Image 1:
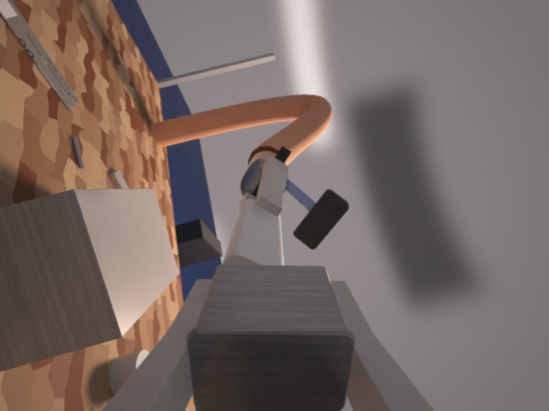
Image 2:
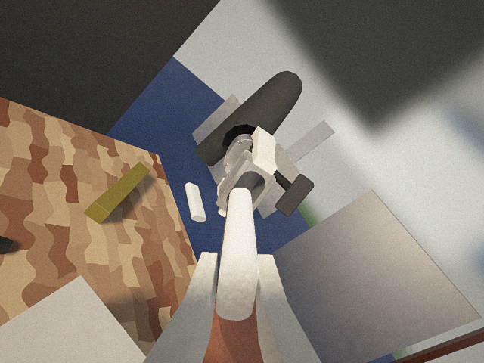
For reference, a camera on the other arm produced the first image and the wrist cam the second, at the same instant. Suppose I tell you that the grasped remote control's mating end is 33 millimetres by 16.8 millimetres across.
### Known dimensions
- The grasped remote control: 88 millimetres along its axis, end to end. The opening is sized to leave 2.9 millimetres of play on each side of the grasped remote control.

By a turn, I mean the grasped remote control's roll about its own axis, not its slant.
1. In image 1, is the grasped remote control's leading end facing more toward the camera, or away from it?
toward

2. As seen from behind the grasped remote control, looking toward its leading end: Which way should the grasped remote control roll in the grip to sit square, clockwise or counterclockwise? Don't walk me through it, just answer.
counterclockwise
